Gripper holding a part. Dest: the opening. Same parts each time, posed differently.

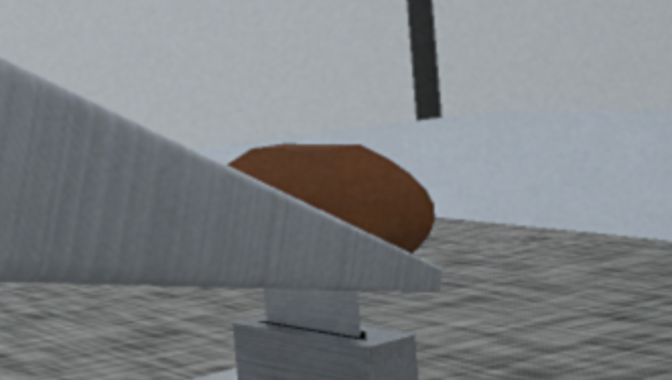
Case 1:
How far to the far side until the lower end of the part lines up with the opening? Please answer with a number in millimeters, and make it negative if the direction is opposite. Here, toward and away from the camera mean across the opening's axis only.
0.0
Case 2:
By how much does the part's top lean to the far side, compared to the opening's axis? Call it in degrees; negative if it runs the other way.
0
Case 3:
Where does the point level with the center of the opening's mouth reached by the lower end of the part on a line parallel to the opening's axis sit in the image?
(319, 328)

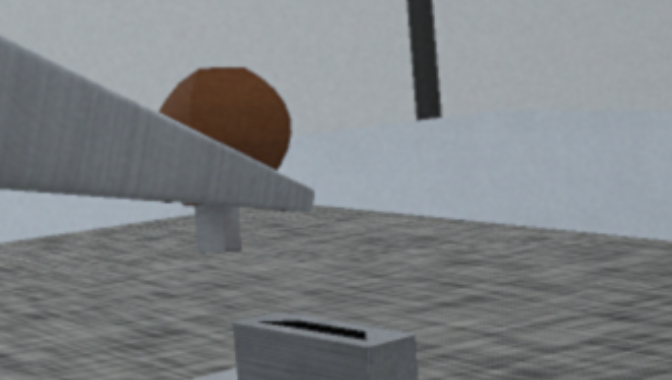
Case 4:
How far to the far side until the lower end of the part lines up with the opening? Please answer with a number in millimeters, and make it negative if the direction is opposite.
-0.1
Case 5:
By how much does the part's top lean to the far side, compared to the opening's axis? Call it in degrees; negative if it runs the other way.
9
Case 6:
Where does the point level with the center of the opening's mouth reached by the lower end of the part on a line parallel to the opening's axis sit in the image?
(227, 332)

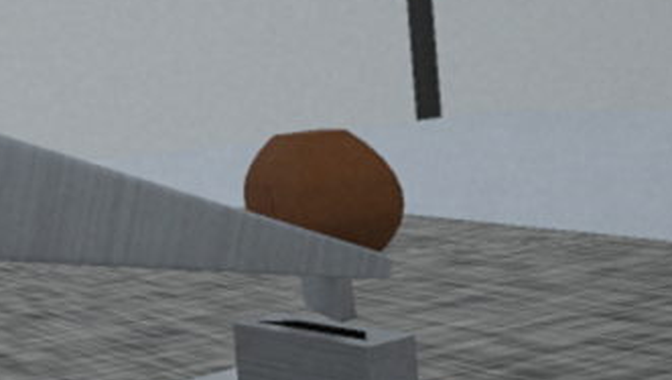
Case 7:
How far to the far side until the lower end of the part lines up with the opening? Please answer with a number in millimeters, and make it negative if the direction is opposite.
0.7
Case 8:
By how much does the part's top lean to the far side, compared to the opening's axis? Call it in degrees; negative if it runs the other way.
2
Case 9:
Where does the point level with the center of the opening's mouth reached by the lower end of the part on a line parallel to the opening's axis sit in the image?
(333, 328)

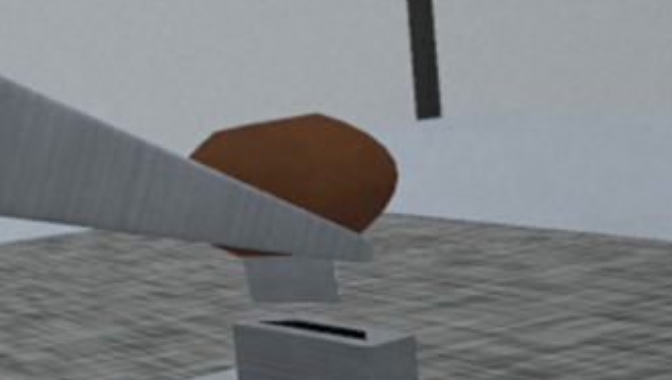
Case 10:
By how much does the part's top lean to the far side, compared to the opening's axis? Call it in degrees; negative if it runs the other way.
2
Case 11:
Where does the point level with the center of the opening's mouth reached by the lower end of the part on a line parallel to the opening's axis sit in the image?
(305, 329)

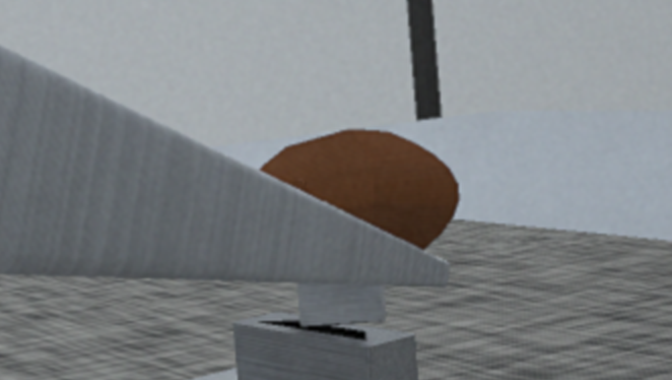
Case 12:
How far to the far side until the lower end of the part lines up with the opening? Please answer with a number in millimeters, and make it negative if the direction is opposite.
6.3
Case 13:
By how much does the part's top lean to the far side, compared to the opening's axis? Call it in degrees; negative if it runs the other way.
14
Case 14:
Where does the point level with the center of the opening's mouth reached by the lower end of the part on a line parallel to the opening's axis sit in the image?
(349, 334)

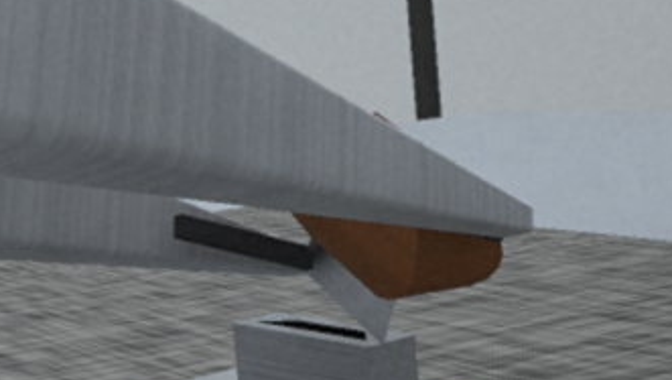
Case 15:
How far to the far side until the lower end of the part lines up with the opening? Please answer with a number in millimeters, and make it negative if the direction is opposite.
6.4
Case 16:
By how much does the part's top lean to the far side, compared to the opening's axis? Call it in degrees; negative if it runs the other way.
-22
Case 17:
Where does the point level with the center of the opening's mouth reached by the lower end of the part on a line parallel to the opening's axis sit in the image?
(352, 334)

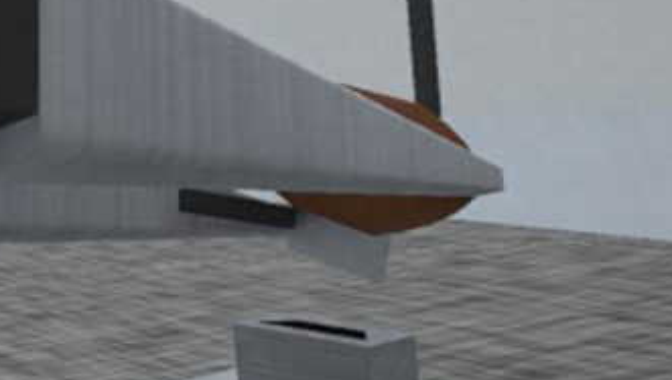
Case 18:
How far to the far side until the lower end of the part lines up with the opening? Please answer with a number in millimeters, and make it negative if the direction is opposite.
-11.2
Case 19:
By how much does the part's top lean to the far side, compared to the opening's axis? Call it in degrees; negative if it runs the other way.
-7
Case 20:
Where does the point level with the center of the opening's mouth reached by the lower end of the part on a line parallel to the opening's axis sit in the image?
(343, 315)
